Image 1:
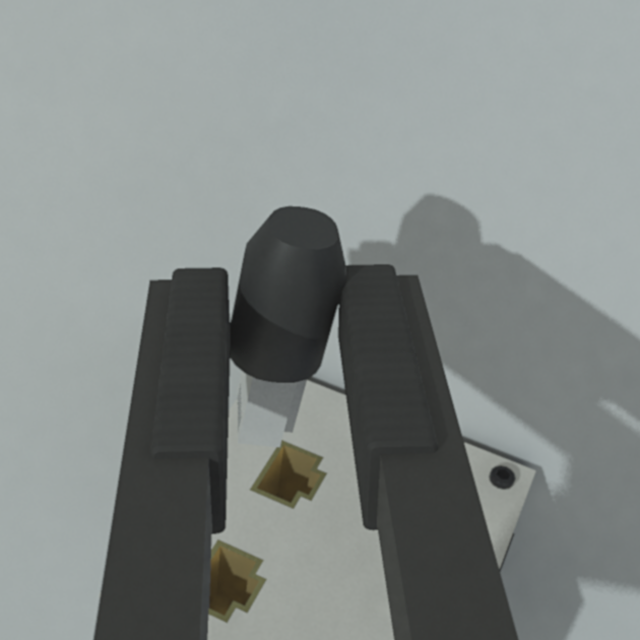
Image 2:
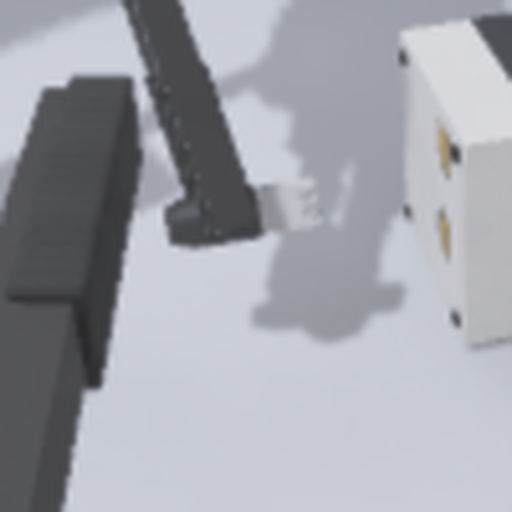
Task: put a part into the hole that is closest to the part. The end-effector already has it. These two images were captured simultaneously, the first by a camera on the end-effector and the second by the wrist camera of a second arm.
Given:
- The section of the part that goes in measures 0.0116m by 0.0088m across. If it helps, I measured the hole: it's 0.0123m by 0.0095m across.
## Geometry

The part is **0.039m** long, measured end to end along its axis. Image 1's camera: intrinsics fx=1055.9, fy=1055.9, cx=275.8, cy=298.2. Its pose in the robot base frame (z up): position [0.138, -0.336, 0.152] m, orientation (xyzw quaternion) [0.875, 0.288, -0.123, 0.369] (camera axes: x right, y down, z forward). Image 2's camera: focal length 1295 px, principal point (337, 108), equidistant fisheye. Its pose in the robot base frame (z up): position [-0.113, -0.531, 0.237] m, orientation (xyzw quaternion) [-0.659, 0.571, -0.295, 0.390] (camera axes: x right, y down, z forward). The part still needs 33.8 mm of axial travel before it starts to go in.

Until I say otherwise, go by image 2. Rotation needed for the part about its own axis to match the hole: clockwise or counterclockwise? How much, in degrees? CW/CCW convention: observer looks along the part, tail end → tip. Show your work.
Across its tip, its midline runs from (312, 178) to (320, 222)
Matched to the hole, that would run from (313, 182) to (319, 218)
So it's rolled about 27° counterclockwise
Answer: Clockwise, 27°
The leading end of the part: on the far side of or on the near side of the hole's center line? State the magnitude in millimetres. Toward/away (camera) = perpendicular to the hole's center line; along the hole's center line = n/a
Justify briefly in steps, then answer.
Image 2: tip at (316, 200), hole at (444, 150)
Image 1: tip at (257, 418), hole at (222, 579)
Let g be the gap along the axis, d the offset away from image 2's camera, and s the offset downward in image 2
s ≈ 7.0 mm
In image 2 it looks 34.0 mm out along the axis: 0.97 g + 0.23 d = 34.0
In image 1 it looks 3.6 mm across the axis (right is positive): 0.98 d - 0.2 s = 3.6
Solving: g = 33.8 mm, d = 5.1 mm
Answer: Far side, 5.1 mm
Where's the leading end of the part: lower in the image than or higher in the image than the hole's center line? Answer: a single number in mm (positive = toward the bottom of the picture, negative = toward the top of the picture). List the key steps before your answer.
Tip at (316, 200), hole at (444, 150)
Gap along the axis ≈ 33.8 mm
Pushed straight in, it lands at (444, 178)
Its miss has a component of 27.2 px toward the bottom of the picture
Scale that way ≈ 3.9 px/mm
Offset = 27.2 / 3.9 = 7.0 mm
Answer: +7.0
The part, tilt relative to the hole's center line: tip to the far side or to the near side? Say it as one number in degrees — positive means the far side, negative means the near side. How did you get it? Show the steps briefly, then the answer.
If it were straight, the part would be seen about 83° from end-on
It's seen about 89° from end-on
Its tail end leans 89 - 83 = 6° to the far side, so its tip points to the near side
Answer: -6
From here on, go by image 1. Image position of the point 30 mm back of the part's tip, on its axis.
(292, 275)
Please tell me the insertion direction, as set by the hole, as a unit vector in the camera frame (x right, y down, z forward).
[-0.08, 0.75, 0.66]
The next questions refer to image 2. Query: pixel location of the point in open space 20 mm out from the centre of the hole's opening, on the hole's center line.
(368, 163)
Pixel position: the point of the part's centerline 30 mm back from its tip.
(200, 220)
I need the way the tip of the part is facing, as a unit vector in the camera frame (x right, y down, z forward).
[0.98, -0.17, 0.05]
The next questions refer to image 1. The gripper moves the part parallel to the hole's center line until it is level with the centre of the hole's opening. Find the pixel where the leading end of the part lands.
(245, 543)
